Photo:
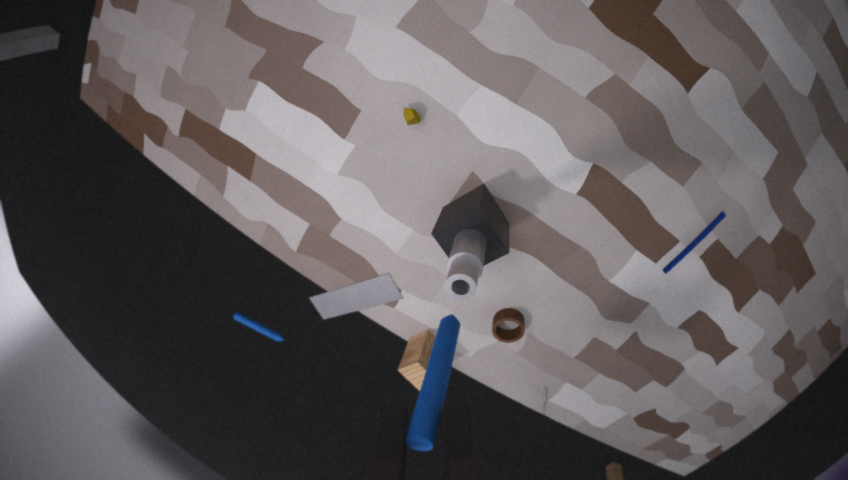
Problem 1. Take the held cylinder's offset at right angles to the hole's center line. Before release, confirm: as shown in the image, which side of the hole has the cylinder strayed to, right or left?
Left
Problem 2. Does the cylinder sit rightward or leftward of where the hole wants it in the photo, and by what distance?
Leftward, 0.8 mm
